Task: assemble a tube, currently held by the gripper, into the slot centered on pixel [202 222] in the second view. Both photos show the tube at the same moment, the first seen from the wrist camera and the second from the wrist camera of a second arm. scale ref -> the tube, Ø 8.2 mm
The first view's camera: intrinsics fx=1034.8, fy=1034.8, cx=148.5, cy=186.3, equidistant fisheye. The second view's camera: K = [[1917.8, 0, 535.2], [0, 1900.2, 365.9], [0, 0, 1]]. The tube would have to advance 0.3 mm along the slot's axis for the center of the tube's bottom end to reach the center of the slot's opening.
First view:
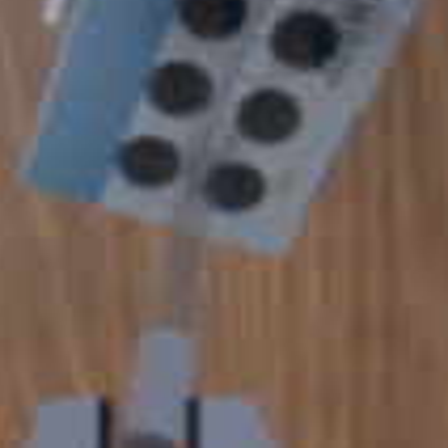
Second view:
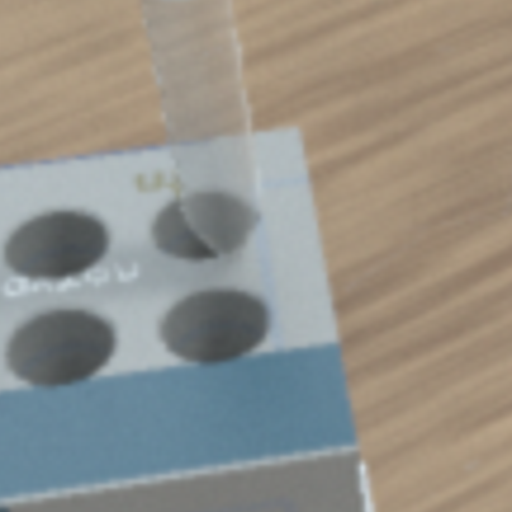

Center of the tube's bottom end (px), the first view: (196,191)
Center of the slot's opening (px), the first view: (234,188)
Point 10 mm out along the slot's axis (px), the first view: (235,224)
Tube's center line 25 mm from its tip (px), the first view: (179,282)
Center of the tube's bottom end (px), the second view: (232,254)
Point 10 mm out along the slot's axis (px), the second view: (189,152)
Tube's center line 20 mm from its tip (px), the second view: (208,123)
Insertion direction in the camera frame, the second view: [0.01, 0.69, 0.72]
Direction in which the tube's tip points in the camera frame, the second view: [-0.01, 0.61, 0.79]
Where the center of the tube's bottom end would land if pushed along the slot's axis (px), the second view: (232,256)
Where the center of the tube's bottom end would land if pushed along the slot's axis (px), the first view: (196,190)
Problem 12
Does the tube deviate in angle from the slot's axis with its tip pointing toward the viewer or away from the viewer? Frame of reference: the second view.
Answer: Away
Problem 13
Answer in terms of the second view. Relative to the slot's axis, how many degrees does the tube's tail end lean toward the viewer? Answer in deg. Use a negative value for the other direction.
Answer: 5.8
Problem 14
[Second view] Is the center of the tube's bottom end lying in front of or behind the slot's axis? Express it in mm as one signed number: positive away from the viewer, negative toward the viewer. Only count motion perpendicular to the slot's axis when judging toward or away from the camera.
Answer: -6.3
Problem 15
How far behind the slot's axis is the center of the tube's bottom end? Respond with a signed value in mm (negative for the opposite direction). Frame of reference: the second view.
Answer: -6.3
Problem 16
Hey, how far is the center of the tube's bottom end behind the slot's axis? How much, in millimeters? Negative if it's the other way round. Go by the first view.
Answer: 0.3
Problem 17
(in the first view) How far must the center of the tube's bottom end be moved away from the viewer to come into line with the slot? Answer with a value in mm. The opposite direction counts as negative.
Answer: -0.3
